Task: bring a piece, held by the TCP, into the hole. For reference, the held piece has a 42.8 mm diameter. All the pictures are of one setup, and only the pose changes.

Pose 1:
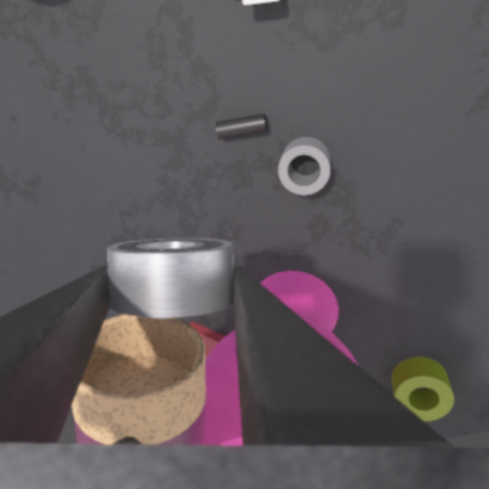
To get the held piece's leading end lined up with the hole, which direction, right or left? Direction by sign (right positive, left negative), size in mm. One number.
-13.3
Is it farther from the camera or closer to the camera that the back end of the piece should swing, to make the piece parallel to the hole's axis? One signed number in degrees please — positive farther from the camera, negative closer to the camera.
-19
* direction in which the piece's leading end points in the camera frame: [0.02, 1.00, 0.09]
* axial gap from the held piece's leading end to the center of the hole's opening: 17.7 mm

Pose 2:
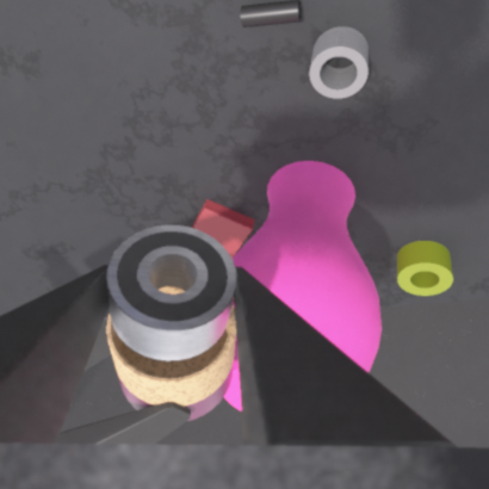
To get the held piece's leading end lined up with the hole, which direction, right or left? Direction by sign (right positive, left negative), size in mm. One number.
0.0
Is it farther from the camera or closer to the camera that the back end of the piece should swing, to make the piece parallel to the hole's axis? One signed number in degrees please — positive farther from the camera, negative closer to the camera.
1
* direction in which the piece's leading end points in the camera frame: [-0.11, 0.65, 0.75]
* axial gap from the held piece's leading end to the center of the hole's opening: 10.6 mm

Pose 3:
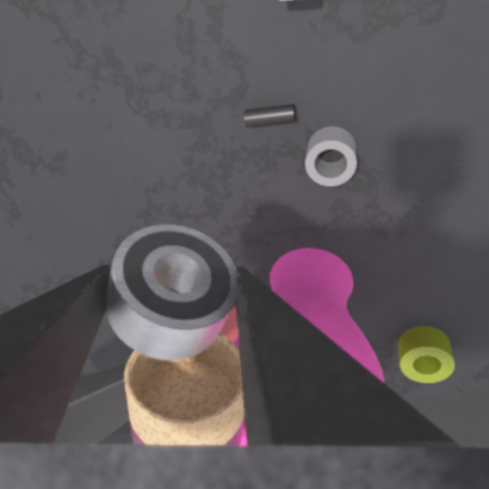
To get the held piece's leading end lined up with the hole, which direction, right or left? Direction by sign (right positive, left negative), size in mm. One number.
6.5
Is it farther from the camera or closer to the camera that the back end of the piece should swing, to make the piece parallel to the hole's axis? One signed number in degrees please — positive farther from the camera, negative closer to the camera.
14
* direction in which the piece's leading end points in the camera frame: [-0.27, 0.65, 0.71]
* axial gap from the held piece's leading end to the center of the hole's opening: 34.4 mm

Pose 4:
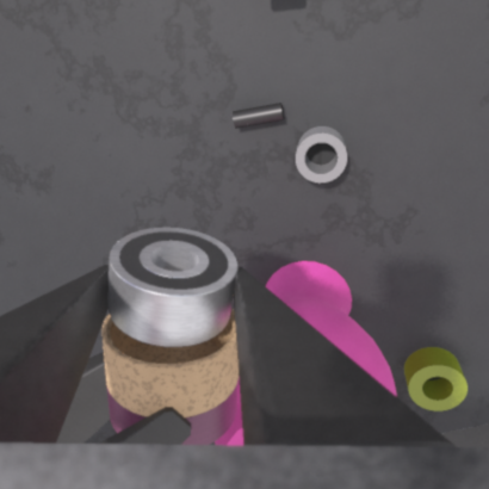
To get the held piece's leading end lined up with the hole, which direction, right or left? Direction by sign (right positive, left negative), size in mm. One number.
0.5
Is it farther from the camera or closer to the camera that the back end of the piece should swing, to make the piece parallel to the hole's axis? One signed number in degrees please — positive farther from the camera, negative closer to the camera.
6
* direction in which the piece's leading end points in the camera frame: [-0.12, 0.87, 0.47]
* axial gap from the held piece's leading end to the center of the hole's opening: 6.0 mm

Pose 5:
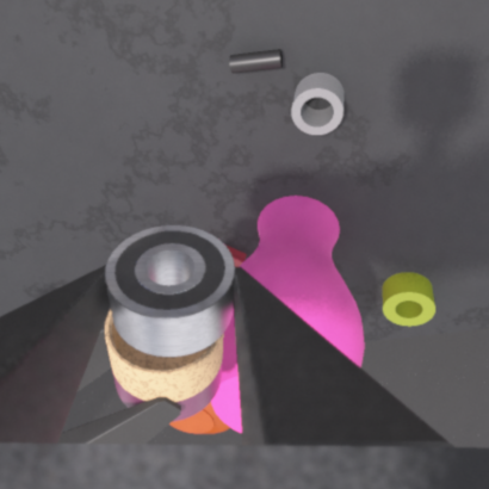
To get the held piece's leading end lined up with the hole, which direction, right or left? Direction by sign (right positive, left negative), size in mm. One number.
-3.6
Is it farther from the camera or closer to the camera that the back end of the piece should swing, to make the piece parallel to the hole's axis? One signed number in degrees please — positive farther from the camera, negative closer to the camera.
0
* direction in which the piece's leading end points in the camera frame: [-0.01, 0.75, 0.66]
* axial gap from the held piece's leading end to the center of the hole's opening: 26.0 mm

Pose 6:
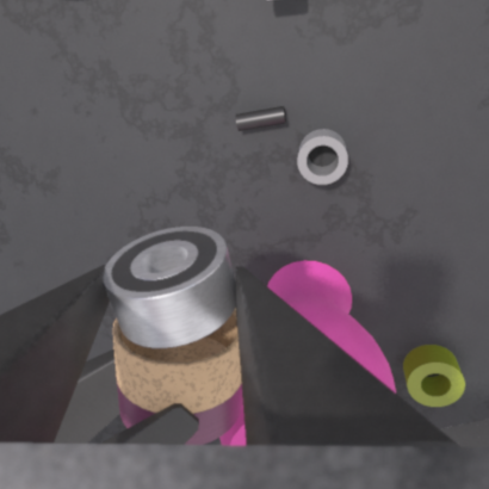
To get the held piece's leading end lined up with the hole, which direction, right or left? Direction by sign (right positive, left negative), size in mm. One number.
0.2
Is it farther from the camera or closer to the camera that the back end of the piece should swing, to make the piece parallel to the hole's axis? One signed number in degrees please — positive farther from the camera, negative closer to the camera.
5
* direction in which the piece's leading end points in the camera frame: [0.21, 0.85, 0.47]
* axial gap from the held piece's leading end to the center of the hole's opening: 10.1 mm

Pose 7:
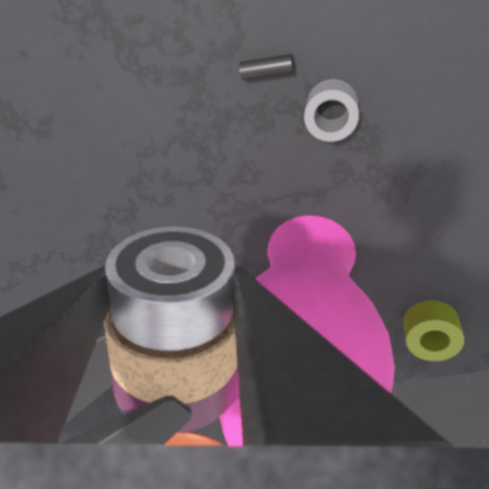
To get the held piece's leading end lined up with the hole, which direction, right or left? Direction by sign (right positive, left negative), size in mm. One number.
0.0
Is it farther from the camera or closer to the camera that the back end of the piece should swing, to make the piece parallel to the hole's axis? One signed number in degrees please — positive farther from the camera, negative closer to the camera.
0
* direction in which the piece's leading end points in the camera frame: [-0.01, 0.84, 0.54]
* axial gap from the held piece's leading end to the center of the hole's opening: 2.3 mm

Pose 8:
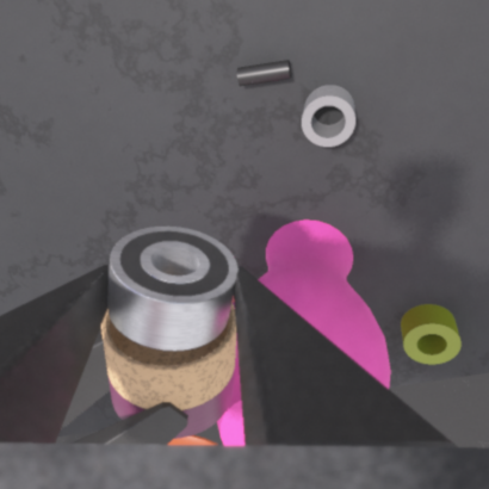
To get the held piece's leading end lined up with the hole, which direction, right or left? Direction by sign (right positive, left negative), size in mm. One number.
0.1
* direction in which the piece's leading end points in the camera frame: [-0.16, 0.83, 0.53]
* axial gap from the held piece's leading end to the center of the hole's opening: 5.7 mm
